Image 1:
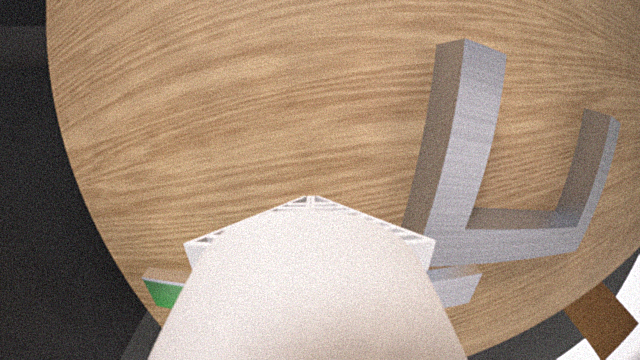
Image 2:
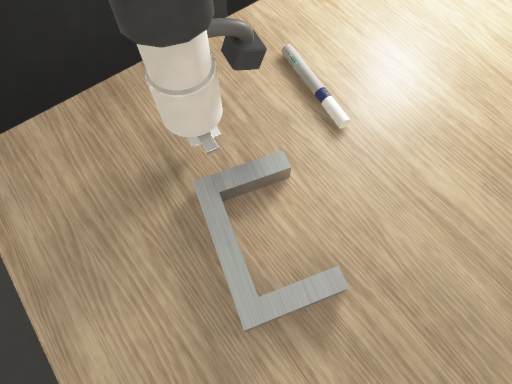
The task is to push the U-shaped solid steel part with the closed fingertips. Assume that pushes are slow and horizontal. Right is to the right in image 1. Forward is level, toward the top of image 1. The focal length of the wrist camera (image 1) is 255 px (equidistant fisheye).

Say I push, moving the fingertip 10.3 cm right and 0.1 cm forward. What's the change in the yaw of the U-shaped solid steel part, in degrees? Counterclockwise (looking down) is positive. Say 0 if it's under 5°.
0
